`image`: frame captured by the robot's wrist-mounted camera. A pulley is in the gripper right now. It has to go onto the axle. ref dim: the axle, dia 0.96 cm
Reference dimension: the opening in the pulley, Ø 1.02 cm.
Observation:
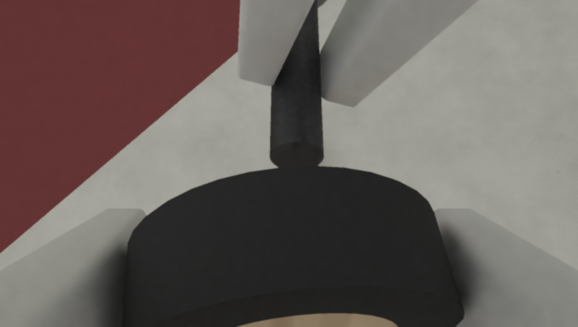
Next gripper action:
Swing the pulley's rear end 6° to the left and 2° further from the camera, pivoting on its leading end. Move the pulley 0.002 m to the right. Then slide it straight on.
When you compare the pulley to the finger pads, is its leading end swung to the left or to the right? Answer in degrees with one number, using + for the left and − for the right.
+6
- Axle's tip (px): (296, 160)
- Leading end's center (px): (283, 245)
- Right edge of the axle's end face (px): (319, 160)
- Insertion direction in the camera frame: [0.00, -0.85, 0.52]
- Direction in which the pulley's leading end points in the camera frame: [-0.11, -0.83, 0.55]
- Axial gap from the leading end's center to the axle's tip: 0.016 m
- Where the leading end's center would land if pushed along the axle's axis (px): (284, 161)
